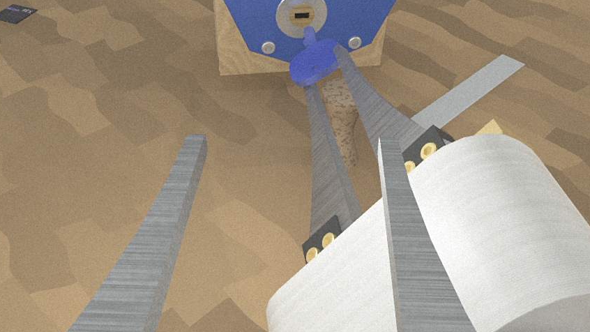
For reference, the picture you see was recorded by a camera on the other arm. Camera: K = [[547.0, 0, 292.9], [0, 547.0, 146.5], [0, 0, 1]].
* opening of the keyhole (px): [301, 15]
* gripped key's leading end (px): [306, 28]
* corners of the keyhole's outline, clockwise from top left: [294, 13], [309, 12], [309, 17], [294, 18]
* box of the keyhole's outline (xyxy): [294, 12, 309, 18]
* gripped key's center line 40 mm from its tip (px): [318, 72]
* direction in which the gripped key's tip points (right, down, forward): [-0.10, -0.62, 0.78]
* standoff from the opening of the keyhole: 10.1 mm
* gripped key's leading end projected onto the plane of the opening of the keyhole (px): [302, 18]
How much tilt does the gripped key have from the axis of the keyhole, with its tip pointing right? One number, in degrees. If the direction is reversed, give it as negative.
+2.7
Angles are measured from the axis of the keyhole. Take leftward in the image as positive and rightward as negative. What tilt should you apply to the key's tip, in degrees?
2.7°
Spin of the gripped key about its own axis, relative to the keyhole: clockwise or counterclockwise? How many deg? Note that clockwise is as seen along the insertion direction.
counterclockwise, 31.8 degrees
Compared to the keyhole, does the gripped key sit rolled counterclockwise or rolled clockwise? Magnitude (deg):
counterclockwise, 31.8 degrees
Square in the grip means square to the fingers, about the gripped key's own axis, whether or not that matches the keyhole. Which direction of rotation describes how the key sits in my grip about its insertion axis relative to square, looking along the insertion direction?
Clockwise
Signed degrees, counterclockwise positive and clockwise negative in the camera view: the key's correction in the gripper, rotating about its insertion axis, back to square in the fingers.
21.2°
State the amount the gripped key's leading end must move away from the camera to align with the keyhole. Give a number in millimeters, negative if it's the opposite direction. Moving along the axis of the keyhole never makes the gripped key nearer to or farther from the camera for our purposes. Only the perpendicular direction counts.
-1.7
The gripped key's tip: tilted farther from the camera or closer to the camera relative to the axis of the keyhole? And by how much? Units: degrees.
farther, 4.0 degrees
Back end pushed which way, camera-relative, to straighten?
Away from the camera.
